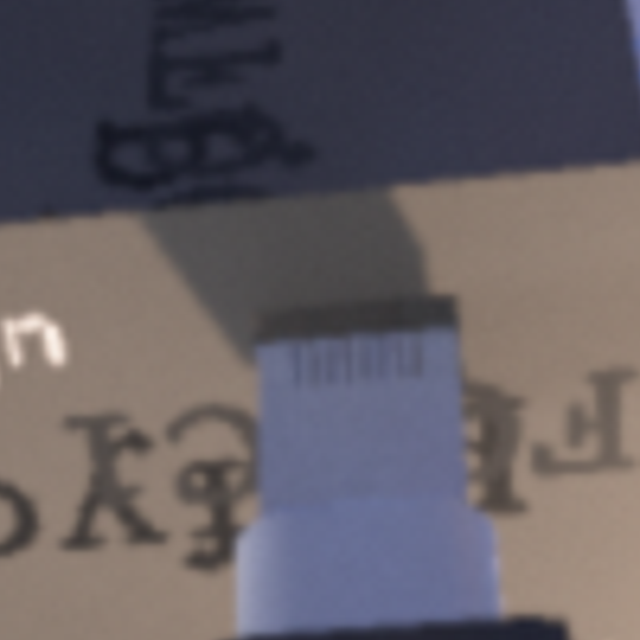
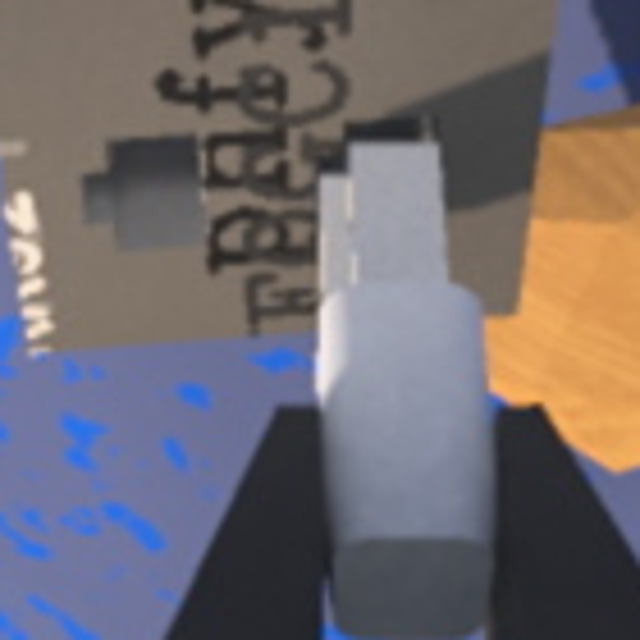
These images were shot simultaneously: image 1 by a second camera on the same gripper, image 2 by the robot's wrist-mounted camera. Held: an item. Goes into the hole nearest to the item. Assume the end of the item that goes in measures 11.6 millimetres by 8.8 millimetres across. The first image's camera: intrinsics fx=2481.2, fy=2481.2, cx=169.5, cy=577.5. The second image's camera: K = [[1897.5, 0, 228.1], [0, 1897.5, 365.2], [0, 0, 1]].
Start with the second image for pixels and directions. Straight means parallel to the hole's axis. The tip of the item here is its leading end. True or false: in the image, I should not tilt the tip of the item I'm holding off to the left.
False
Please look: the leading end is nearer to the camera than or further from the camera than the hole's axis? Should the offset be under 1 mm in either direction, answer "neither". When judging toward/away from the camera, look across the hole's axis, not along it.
neither
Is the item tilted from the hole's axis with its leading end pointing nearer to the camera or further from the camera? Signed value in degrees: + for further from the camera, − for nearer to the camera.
1
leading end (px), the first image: [360, 373]
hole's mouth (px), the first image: [358, 350]
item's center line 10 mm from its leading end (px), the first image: [365, 498]
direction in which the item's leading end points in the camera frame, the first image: [0.02, -0.77, 0.64]
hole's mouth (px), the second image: [388, 176]
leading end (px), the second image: [391, 196]
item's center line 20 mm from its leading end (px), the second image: [401, 396]
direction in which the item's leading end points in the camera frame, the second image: [0.02, -0.77, 0.64]
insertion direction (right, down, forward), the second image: [-0.07, -0.77, 0.64]
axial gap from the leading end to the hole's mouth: 2.1 mm
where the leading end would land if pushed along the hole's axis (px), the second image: [387, 177]
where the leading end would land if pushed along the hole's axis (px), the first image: [359, 351]
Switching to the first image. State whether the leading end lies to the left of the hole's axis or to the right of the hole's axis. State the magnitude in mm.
0.1 mm right
